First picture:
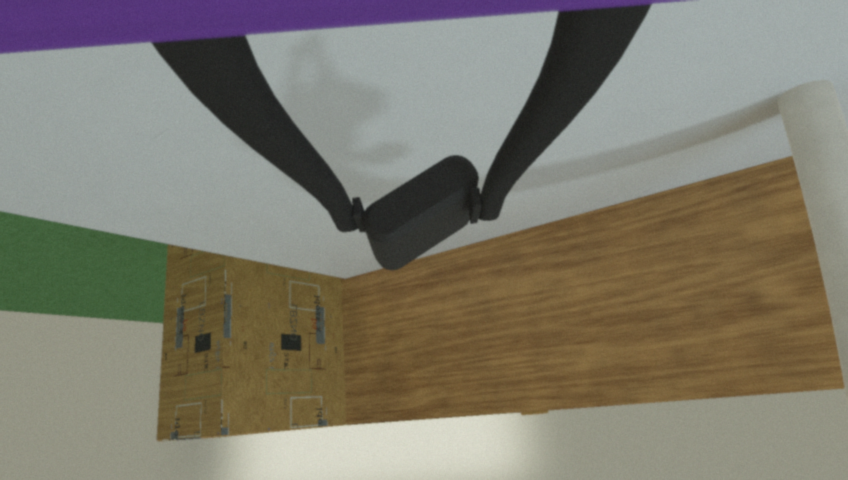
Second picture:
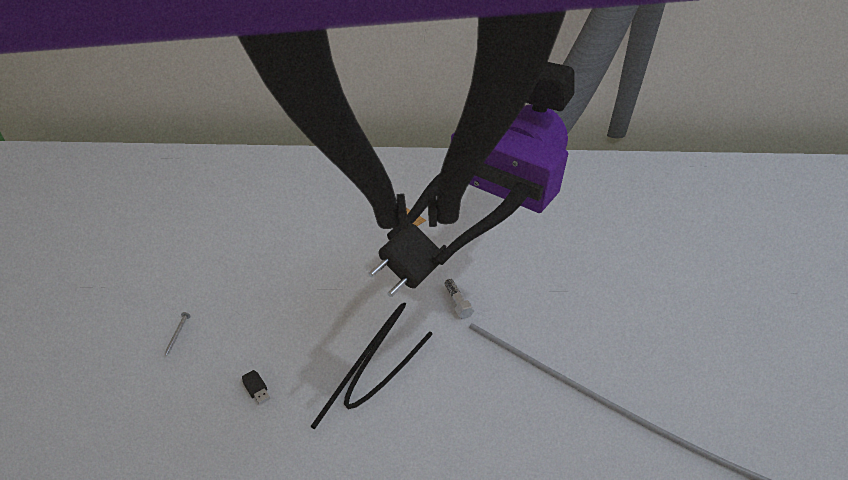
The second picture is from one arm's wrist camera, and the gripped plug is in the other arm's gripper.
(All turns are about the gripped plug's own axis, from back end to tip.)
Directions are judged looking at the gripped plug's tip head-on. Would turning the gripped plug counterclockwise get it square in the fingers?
Yes

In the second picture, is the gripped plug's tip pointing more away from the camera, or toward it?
Toward

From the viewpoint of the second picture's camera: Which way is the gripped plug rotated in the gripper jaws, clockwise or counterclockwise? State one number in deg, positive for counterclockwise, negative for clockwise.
-29.4
